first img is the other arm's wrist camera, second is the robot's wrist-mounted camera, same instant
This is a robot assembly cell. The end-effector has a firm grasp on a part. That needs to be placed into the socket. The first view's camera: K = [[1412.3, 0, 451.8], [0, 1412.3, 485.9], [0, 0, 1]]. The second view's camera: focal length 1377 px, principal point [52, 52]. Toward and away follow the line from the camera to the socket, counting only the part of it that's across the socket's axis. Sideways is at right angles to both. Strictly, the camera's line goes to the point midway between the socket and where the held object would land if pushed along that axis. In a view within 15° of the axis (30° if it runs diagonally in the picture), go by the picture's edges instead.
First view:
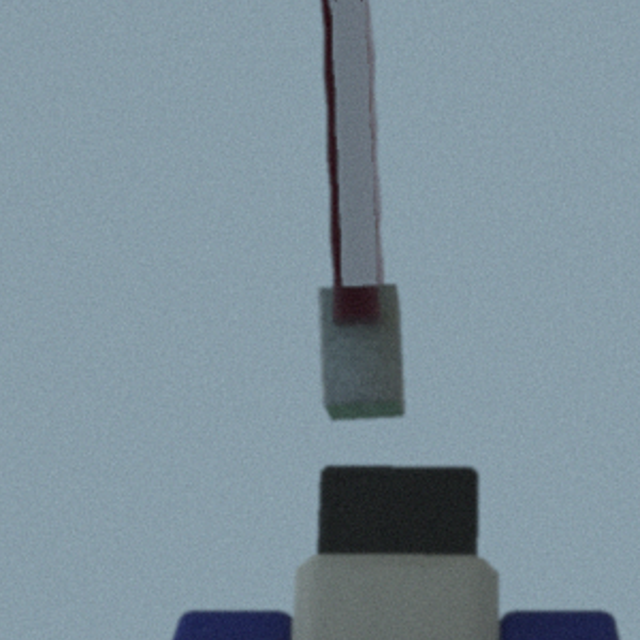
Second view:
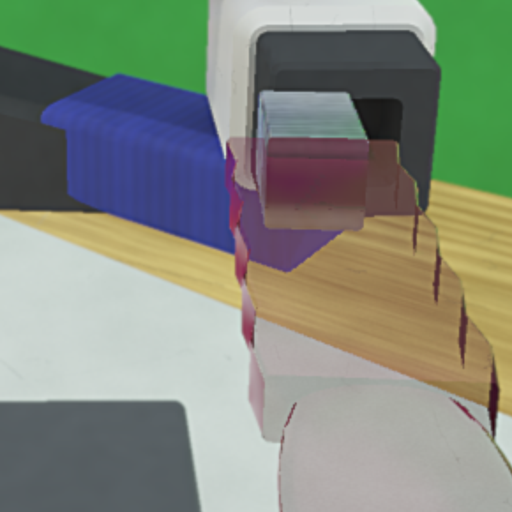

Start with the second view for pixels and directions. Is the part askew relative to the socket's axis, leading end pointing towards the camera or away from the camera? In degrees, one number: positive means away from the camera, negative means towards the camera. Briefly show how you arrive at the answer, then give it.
If it were straight, the part would be seen about 25° from end-on
It's seen about 20° from end-on
Its tail end leans 25 - 20 = 5° towards the camera, so its leading end points away from the camera
Final answer: 5
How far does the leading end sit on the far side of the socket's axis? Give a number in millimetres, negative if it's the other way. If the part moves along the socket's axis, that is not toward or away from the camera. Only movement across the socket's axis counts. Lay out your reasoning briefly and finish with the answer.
The second view: leading end at [302, 133], socket at [351, 143]
The first view: leading end at [364, 411], socket at [402, 483]
Let g be the gap along the axis, d the offset away from the second view's camera, and s the offset to the right in the second view
s ≈ -2.7 mm
In the second view it looks -1.9 mm out along the axis: 0.45 g + 0.89 d + 0.03 s = -1.9
In the first view it looks 5.3 mm out along the axis: 0.97 g - 0.09 d - 0.22 s = 5.3
Solving: g = 4.5 mm, d = -4.3 mm
Final answer: -4.3
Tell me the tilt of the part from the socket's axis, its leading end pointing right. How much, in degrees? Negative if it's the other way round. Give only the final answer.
2
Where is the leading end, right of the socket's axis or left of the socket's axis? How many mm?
left, 2.7 mm
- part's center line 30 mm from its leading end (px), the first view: [348, 31]
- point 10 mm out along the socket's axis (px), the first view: [405, 358]
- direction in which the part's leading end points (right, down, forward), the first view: [0.05, 0.99, -0.16]
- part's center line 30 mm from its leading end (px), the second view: [367, 367]
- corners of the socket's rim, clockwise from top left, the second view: [306, 98], [404, 98], [396, 186], [300, 187]
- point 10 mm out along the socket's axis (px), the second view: [385, 209]
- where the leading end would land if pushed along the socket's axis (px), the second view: [290, 107]
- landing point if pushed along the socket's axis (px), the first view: [363, 469]
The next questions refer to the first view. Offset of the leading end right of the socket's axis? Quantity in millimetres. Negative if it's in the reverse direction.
-3.0
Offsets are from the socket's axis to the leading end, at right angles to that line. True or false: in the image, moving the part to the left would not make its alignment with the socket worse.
False
